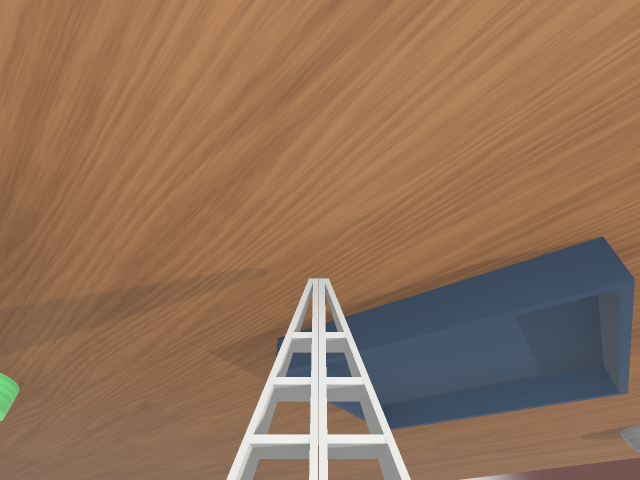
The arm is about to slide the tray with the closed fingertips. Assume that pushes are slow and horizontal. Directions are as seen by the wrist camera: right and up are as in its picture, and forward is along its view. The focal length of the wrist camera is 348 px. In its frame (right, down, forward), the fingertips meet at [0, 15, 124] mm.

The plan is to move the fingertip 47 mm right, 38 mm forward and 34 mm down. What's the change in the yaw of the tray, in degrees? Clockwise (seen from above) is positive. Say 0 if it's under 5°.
0

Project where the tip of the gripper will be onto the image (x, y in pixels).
[419, 346]

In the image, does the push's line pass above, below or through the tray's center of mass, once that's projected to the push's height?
Through it

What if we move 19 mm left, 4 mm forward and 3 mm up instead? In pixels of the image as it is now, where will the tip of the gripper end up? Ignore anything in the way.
[267, 273]

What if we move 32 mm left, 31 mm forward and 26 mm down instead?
[247, 331]
